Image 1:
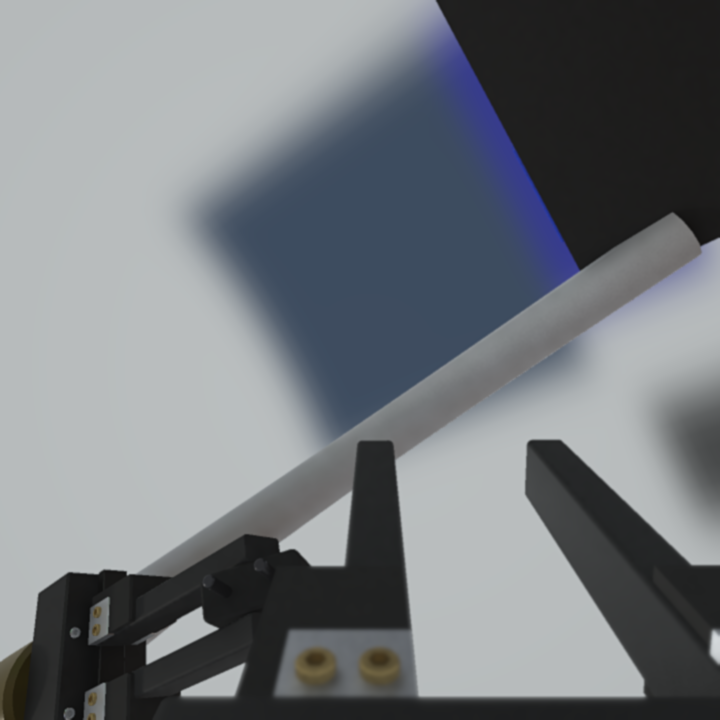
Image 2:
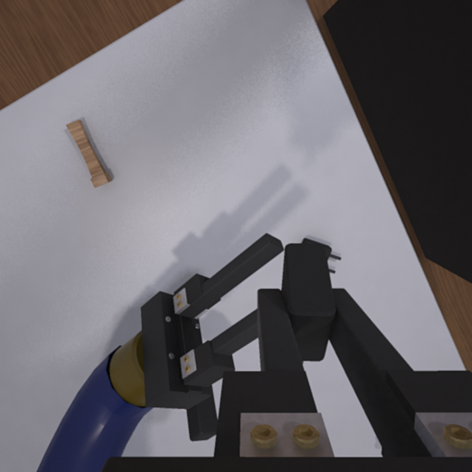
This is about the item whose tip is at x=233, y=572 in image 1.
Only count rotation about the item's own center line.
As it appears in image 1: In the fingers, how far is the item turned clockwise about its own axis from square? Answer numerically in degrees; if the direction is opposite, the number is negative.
-2
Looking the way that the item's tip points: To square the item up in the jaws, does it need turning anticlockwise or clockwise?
Anticlockwise
